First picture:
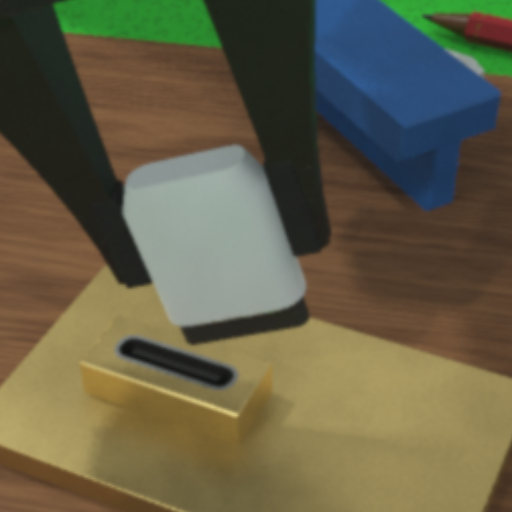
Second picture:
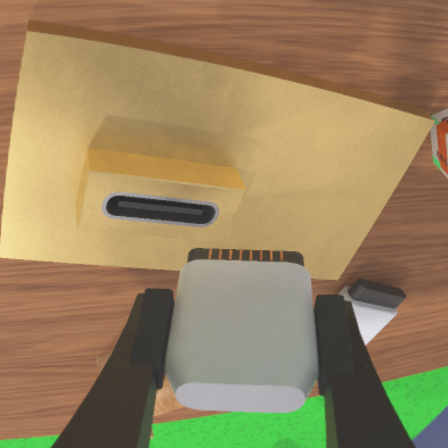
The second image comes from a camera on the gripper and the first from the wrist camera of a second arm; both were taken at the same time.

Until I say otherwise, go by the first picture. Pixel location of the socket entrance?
x=175, y=362
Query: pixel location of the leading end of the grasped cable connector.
x=247, y=328
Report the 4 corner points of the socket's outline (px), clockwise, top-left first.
x=128, y=335, x=237, y=371, x=225, y=389, x=114, y=353
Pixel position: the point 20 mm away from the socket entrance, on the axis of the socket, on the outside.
x=169, y=297
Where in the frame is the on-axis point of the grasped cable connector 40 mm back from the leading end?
x=186, y=172
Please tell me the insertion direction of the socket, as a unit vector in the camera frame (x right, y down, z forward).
[0.01, 0.70, 0.72]
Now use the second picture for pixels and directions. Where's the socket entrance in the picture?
x=161, y=210
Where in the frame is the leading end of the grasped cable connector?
x=245, y=258
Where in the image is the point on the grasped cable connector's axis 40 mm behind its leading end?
x=240, y=393
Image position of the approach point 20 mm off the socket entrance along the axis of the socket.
x=175, y=265
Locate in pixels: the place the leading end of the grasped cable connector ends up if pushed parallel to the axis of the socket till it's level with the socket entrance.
x=228, y=214
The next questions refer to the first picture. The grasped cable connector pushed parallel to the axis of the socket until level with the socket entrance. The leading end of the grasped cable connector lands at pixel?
x=248, y=382
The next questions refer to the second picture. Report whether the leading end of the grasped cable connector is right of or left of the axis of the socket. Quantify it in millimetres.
Right, 16.3 mm
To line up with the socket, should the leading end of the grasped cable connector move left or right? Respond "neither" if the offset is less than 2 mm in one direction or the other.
Left
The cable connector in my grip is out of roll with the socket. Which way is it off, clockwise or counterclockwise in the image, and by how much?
Counterclockwise, by 19°.
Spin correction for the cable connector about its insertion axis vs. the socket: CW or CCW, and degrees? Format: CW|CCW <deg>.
CW 19
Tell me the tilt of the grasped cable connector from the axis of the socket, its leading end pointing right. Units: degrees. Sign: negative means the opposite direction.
16
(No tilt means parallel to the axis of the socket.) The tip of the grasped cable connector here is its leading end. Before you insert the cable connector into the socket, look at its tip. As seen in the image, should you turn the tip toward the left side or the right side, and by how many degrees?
The left side, 16 degrees
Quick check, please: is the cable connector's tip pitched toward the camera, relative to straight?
No
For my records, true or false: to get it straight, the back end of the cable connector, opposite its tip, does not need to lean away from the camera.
False
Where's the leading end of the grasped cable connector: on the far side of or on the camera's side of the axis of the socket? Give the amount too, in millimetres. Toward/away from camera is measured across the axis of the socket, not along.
Far side, 8.6 mm
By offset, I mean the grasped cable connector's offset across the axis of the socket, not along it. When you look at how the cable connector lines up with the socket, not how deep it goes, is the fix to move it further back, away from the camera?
No
